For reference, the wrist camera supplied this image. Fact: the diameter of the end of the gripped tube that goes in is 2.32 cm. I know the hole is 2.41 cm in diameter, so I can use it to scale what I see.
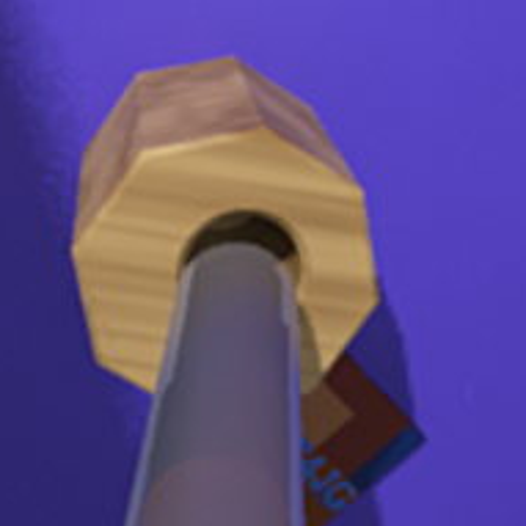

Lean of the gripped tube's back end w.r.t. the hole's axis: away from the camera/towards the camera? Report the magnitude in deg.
2 degrees towards

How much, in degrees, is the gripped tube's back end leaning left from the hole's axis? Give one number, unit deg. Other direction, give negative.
7

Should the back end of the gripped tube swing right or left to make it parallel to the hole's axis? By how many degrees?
7 degrees right

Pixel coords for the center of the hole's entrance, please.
[243, 273]

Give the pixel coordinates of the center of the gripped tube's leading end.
[236, 298]

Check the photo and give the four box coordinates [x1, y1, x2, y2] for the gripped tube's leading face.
[182, 247, 290, 348]

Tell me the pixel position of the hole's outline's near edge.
[230, 219]

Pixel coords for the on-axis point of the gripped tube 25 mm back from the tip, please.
[231, 359]

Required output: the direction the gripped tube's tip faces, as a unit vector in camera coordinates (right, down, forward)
[-0.01, -0.20, 0.98]

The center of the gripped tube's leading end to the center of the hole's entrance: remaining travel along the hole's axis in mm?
13 mm

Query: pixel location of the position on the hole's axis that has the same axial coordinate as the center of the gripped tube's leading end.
[250, 300]

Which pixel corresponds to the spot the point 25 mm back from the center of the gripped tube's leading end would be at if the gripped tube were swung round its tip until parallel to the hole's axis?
[250, 358]

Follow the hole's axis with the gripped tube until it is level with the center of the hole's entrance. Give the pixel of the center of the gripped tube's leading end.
[230, 271]
